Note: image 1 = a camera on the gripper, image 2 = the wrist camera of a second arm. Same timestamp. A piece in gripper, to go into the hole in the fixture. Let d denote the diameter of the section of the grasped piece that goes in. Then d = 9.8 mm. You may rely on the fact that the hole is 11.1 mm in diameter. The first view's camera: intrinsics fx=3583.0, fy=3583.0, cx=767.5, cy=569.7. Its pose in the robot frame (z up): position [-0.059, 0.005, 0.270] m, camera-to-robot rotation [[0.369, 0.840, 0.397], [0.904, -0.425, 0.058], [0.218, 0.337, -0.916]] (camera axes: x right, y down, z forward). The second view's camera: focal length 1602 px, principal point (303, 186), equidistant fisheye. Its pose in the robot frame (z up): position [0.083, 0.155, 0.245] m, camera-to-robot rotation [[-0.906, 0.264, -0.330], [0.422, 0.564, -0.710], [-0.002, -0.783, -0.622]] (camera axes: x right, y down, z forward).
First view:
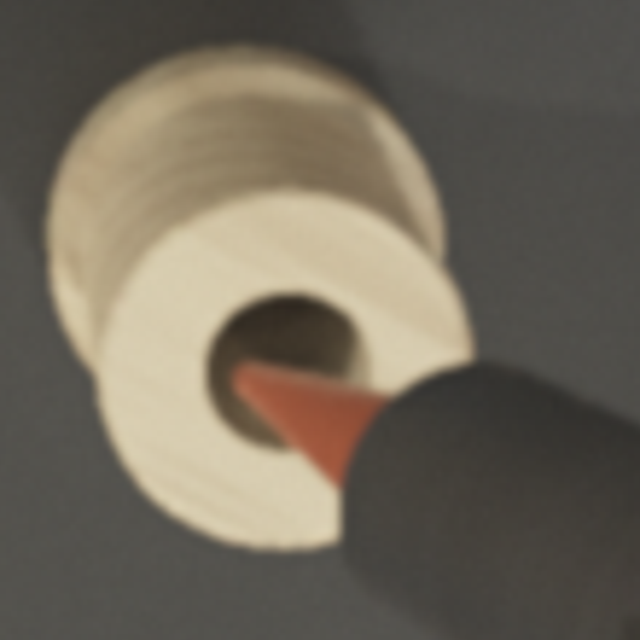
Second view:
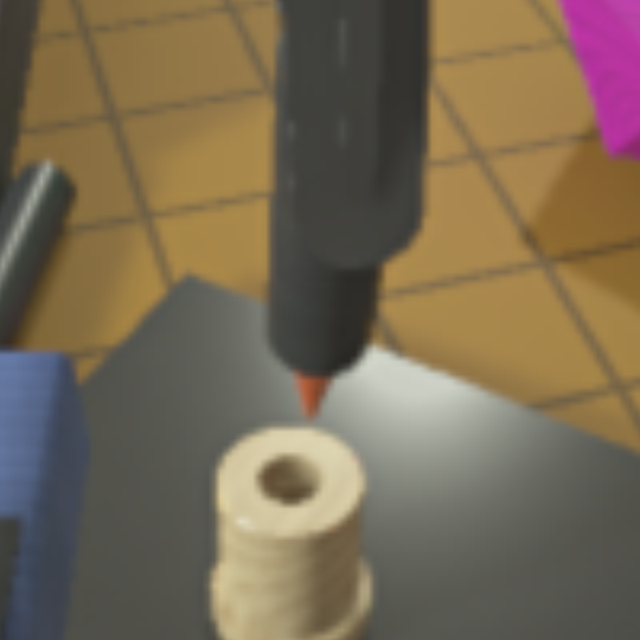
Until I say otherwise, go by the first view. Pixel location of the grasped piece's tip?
(248, 378)
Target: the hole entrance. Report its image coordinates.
(288, 372)
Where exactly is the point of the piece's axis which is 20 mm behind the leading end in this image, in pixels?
(392, 458)
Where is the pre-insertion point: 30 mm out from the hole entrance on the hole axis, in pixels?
(337, 521)
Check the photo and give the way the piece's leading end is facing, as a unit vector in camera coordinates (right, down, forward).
[-0.53, -0.27, 0.81]
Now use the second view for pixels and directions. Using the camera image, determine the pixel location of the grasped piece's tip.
(311, 412)
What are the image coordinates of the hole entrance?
(290, 479)
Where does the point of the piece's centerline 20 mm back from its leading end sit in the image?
(316, 358)
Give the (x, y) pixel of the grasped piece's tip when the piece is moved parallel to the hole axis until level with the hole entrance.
(310, 463)
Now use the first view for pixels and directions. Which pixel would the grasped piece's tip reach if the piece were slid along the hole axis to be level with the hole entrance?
(232, 323)
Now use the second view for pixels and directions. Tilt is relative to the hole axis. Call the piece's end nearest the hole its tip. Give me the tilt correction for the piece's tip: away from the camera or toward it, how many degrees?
Toward the camera, 19°
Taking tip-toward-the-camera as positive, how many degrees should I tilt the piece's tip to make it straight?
19 degrees
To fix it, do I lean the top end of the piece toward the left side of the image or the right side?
Left side
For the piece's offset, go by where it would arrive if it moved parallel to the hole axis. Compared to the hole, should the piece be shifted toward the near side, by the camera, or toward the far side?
Toward the near side, 3.6 mm.
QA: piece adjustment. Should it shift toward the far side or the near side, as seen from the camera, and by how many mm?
Near side, 3.6 mm
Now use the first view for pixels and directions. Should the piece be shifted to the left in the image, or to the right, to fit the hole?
It should be shifted to the right.
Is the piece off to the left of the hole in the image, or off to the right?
It's off to the left.
